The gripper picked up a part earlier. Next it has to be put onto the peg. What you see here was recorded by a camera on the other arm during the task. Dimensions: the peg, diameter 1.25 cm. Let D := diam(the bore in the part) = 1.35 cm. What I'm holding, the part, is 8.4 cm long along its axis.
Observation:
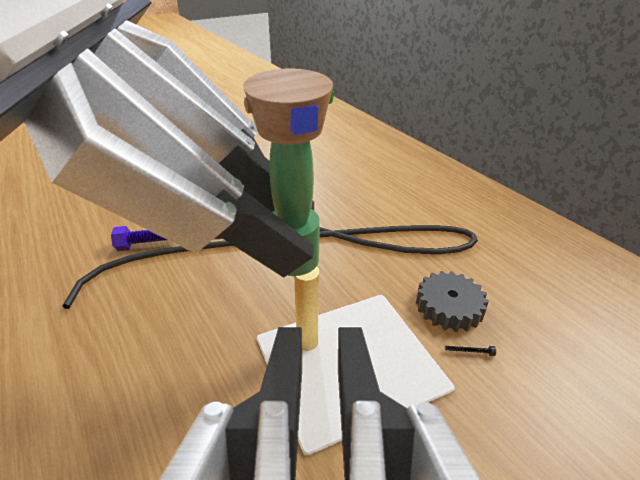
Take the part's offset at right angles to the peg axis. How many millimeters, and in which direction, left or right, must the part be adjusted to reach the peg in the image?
5.4 mm, right
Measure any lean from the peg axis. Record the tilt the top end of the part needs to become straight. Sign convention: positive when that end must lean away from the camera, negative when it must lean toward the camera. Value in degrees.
3°
